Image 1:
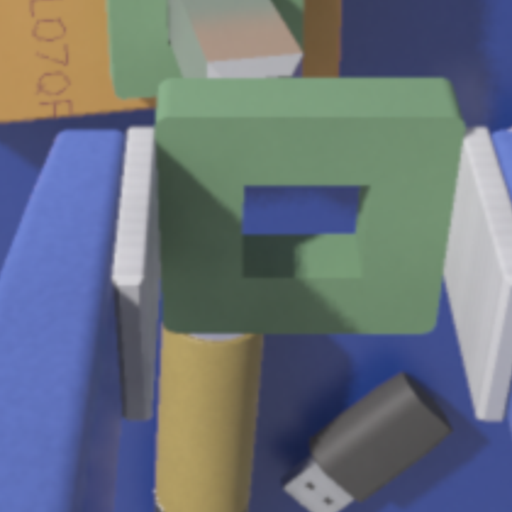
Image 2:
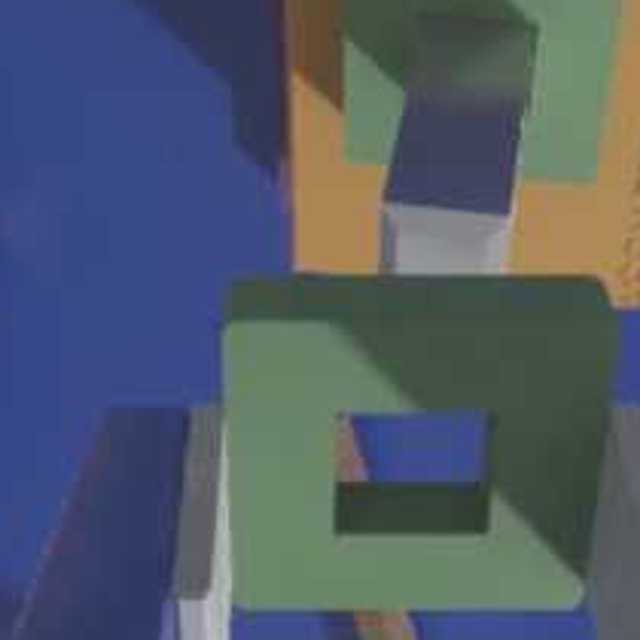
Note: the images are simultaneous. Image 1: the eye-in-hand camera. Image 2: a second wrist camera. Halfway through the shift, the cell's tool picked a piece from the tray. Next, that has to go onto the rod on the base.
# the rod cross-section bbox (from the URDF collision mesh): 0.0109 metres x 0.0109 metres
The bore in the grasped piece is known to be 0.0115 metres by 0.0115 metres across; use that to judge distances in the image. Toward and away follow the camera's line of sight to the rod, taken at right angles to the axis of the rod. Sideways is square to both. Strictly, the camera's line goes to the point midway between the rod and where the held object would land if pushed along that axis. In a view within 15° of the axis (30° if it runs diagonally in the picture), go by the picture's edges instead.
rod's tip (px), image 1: (258, 108)
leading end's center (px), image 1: (300, 189)
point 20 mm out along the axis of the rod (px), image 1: (303, 202)
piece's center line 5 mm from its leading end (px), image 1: (303, 224)
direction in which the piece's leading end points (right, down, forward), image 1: [0.00, -0.55, 0.83]
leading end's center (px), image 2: (408, 423)
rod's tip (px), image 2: (439, 272)
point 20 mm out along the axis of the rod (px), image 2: (408, 445)
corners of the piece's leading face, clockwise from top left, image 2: (225, 272), (608, 272), (568, 554), (235, 554)
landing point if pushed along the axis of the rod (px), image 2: (436, 271)
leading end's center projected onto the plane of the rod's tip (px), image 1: (260, 107)

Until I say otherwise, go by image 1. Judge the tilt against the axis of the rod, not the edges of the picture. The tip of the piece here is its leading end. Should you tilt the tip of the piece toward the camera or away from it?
away

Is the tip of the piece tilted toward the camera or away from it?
toward

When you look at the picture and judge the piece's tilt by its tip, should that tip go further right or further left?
The tip should go further left.

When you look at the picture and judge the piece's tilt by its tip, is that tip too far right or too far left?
The tip is too far right.

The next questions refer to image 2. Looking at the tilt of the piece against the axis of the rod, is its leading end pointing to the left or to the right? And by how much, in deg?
10° left
